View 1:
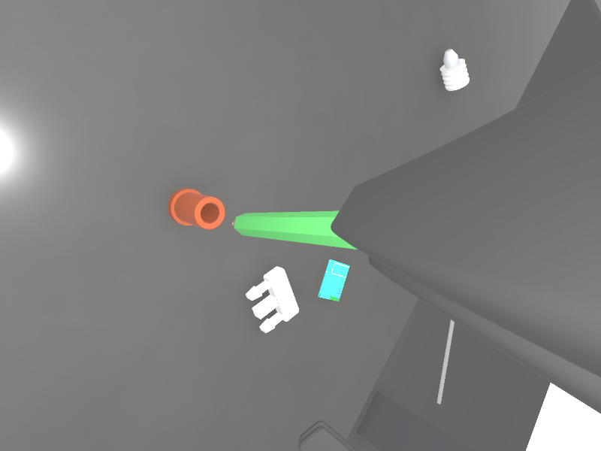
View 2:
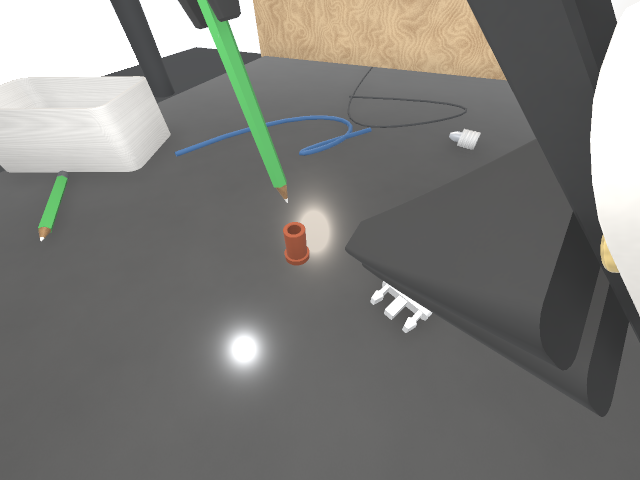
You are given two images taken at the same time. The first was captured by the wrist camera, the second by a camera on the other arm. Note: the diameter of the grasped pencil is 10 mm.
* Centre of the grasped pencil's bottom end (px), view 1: (233, 223)
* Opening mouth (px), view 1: (210, 213)
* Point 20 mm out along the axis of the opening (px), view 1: (228, 218)
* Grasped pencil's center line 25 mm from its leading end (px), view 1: (252, 224)
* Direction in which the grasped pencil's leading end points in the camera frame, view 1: [-0.48, -0.01, 0.88]
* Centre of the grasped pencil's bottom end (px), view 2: (287, 202)
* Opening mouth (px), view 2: (294, 229)
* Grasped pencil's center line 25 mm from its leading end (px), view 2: (275, 171)
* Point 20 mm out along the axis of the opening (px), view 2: (291, 210)
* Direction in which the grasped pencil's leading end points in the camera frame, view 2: [0.23, 0.72, 0.66]
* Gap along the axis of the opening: 28.9 mm
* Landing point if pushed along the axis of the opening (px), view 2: (291, 230)
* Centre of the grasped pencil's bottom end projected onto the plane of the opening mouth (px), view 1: (206, 215)
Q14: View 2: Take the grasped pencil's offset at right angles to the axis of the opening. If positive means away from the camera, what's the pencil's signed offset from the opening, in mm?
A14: -1.5 mm
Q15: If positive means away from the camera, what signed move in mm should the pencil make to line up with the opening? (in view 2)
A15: +1.5 mm
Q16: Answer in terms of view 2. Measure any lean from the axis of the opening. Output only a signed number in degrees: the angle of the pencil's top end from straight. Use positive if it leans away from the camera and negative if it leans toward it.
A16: 7
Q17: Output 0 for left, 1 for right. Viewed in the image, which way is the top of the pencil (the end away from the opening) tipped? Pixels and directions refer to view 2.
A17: 0
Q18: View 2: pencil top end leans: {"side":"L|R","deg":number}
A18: {"side":"L","deg":12}
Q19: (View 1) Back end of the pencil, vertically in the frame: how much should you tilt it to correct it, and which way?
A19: 4°, down
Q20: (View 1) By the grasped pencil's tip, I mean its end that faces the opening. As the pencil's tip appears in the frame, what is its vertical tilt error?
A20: Tip tilted down
